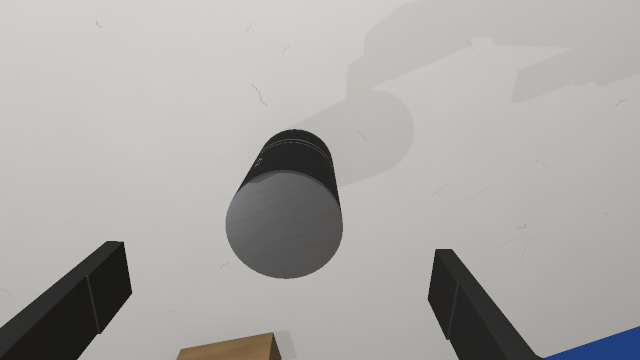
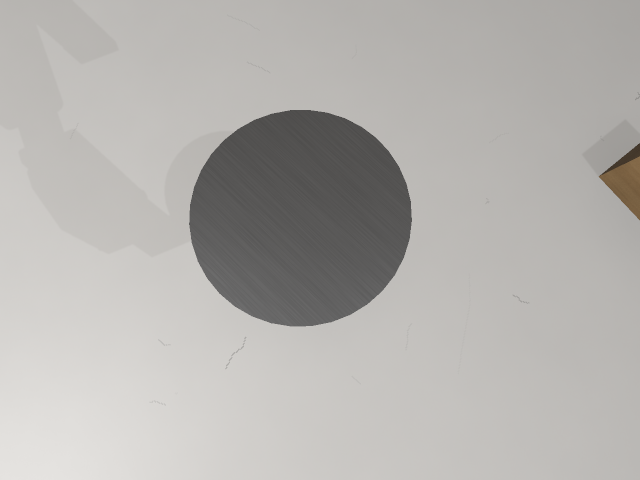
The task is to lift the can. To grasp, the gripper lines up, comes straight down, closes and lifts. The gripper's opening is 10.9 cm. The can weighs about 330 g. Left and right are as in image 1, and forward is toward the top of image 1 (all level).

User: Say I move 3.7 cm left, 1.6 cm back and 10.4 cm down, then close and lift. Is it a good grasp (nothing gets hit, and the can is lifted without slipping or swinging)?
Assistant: No.

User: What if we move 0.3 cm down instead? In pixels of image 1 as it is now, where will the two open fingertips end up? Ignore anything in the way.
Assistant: (131, 263) and (429, 270)

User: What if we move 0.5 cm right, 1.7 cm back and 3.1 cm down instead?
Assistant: (179, 261) and (417, 266)

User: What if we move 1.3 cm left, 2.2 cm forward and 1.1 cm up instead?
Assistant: (54, 227) and (406, 236)

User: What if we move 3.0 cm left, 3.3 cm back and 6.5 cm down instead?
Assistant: (142, 254) and (336, 258)
